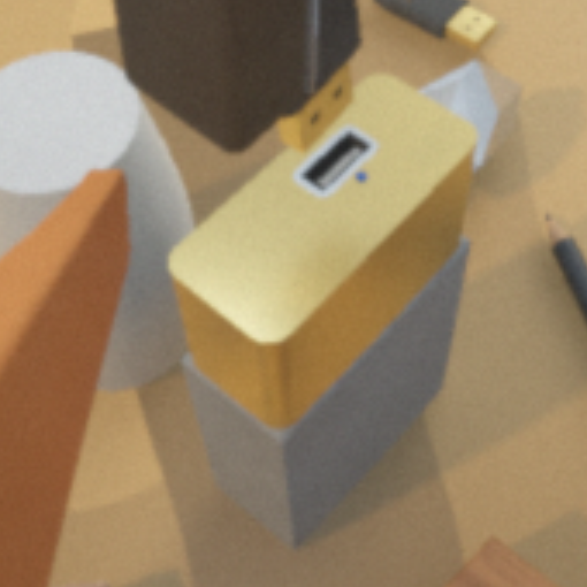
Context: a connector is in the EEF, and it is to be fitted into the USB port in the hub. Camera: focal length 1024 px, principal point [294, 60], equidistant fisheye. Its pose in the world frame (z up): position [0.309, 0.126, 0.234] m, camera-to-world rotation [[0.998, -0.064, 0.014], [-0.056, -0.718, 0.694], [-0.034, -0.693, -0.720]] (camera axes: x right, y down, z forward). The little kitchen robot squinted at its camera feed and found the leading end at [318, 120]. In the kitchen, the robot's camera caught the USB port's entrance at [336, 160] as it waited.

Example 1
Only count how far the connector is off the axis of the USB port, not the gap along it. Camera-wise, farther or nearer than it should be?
Nearer
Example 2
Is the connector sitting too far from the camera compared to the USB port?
No
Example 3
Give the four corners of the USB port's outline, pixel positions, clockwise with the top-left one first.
[298, 176], [348, 130], [372, 145], [323, 192]
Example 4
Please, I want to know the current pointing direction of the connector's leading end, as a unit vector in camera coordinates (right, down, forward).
[0.12, 0.62, 0.78]
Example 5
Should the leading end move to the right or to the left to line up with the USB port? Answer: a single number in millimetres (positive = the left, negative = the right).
-2.7
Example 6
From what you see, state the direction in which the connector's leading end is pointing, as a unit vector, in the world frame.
[0.09, 0.09, -0.99]
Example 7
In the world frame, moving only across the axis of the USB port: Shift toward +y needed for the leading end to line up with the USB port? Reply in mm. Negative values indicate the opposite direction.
6.8
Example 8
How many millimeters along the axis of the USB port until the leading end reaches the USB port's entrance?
18.5 mm
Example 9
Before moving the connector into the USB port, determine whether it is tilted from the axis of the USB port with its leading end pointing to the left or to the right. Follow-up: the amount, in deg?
right, 5°
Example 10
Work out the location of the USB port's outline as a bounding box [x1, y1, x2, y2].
[298, 130, 372, 192]
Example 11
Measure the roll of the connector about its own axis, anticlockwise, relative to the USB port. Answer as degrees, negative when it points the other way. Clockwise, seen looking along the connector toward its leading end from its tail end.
2
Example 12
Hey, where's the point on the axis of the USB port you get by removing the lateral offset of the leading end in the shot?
[335, 85]
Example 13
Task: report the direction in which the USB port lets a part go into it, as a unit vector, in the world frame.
[0.00, 0.00, -1.00]
